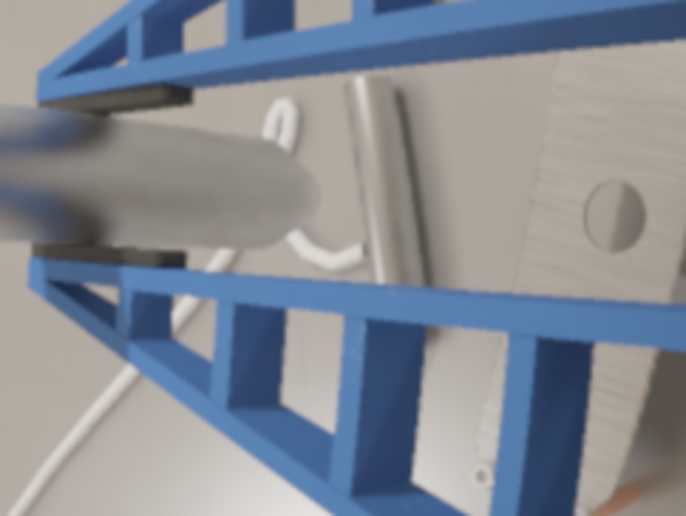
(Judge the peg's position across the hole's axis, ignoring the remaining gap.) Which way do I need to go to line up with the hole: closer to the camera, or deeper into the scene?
Closer to the camera.

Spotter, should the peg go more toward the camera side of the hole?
Yes

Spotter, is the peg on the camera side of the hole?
No

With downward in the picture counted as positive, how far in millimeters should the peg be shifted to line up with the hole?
-2.2 mm

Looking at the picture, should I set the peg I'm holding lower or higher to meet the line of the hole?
higher

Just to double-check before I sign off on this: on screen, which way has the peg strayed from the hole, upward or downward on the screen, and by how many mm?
Downward, 2.2 mm
